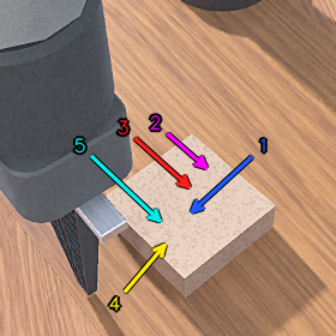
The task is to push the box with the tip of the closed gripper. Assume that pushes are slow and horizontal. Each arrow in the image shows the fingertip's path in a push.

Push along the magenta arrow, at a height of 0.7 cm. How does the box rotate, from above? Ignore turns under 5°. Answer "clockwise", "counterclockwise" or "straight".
clockwise
